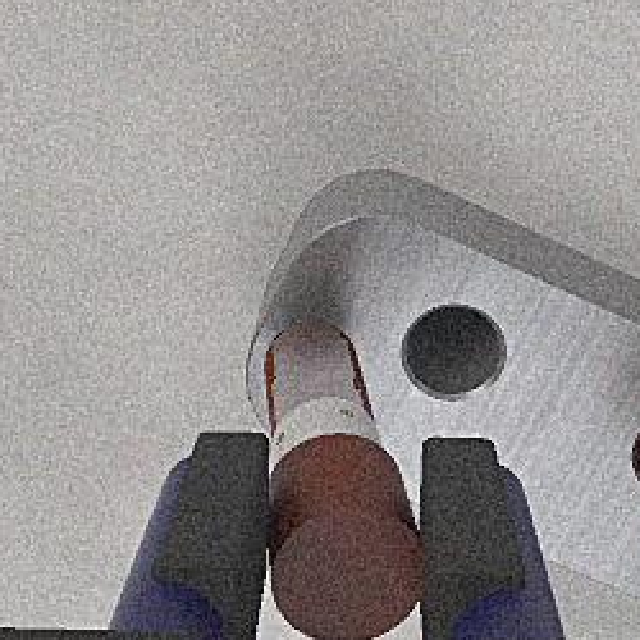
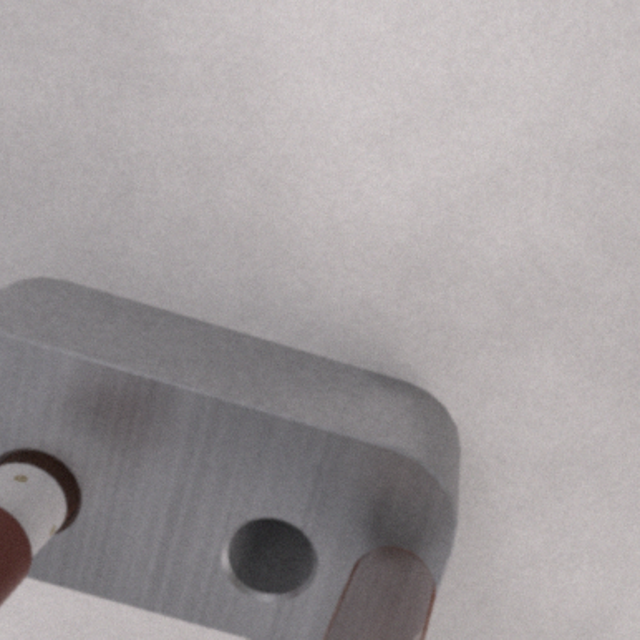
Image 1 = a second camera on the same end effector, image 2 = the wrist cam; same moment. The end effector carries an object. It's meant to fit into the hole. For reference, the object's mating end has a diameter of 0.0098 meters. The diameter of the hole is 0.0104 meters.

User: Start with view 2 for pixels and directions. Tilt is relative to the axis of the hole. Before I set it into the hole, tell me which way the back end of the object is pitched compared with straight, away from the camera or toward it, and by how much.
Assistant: Away from the camera by 3°

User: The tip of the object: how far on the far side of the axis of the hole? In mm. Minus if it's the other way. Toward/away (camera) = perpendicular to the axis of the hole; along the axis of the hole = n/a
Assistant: -5

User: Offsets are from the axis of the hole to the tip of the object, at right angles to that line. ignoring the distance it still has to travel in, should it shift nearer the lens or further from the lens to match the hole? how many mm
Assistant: further from the lens, 5 mm

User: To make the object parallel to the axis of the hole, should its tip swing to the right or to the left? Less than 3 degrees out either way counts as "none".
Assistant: Left

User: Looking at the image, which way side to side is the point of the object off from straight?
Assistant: Right

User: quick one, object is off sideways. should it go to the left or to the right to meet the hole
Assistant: to the left

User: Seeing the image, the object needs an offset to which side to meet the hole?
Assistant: The left
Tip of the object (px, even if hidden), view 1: (310, 360)
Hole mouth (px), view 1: (453, 353)
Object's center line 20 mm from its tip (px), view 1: (327, 456)
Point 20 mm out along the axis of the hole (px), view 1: (467, 443)
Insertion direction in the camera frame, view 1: [0.00, -0.27, 0.96]
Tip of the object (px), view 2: (394, 580)
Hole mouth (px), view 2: (269, 560)
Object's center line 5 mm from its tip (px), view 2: (383, 612)
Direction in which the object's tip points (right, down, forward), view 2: [0.15, -0.24, 0.96]
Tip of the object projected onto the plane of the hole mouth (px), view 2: (399, 554)
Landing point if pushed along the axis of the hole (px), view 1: (312, 343)

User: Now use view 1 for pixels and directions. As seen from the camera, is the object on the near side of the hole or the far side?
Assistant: near

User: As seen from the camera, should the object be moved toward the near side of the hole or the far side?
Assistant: far
